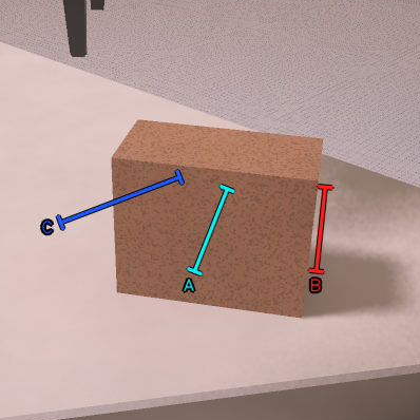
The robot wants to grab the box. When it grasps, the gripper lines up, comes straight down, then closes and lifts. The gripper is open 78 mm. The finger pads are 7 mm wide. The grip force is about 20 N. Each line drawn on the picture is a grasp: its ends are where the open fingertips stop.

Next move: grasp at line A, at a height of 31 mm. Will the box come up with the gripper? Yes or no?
Yes
